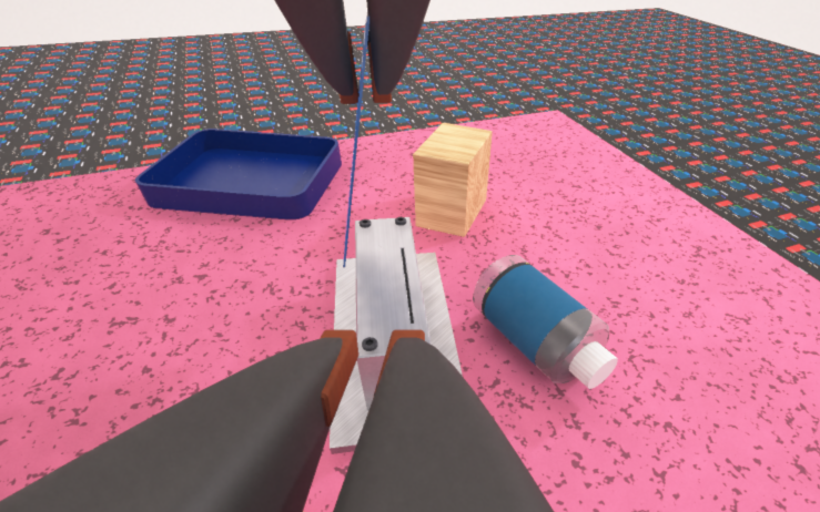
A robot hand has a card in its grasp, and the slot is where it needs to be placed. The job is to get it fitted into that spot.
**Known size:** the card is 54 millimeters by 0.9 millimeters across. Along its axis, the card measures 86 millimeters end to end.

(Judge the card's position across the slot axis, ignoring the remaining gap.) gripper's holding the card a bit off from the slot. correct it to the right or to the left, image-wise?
to the right
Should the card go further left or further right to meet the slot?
right
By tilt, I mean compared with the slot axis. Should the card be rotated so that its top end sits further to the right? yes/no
no
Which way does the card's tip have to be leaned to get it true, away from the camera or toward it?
Away
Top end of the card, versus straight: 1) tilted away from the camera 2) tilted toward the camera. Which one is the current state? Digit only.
1
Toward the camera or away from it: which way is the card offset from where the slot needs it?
Away
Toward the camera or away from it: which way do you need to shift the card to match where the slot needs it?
Toward
